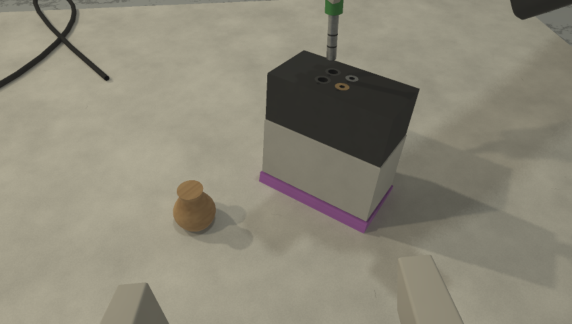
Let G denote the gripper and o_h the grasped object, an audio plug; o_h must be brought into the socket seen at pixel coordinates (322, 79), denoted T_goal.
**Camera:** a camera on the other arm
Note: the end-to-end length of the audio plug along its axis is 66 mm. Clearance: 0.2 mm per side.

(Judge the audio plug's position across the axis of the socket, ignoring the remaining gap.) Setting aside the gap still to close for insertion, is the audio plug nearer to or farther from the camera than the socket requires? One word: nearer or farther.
farther
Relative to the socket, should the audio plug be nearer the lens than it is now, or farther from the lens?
Nearer
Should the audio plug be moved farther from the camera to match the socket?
No
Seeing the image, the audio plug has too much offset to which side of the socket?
The right
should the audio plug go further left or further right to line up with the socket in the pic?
further left
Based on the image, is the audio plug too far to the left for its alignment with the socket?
No
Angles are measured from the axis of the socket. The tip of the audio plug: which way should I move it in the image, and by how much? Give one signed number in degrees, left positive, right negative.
4.8°
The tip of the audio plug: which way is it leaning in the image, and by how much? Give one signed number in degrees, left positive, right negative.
-4.8°
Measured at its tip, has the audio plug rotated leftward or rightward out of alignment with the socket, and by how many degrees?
Rightward, 4.8°
